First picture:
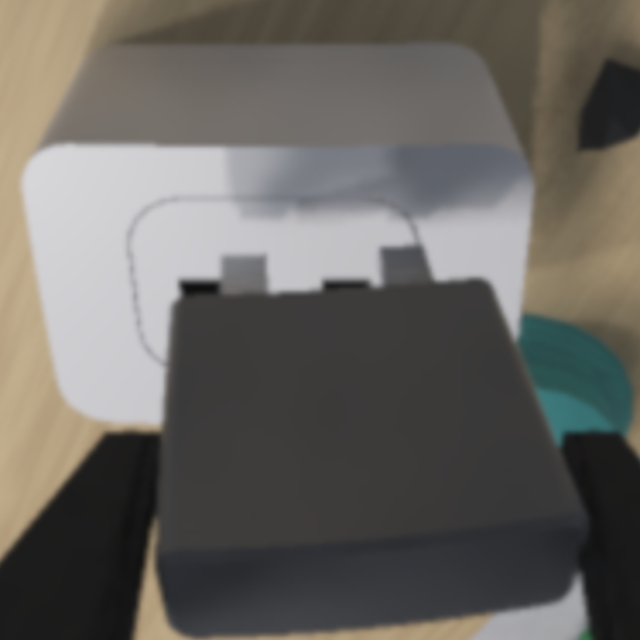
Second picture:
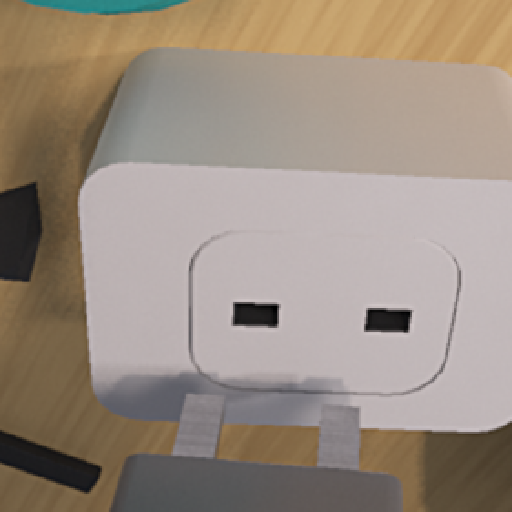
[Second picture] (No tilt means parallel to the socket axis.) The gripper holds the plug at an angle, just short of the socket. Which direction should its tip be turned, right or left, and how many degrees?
Left, 4 degrees
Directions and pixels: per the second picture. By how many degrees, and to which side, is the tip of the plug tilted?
4° to the right
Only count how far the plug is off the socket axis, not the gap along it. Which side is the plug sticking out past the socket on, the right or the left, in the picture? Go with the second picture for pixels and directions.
left
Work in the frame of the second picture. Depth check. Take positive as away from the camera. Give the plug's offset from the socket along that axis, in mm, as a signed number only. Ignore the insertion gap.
+12
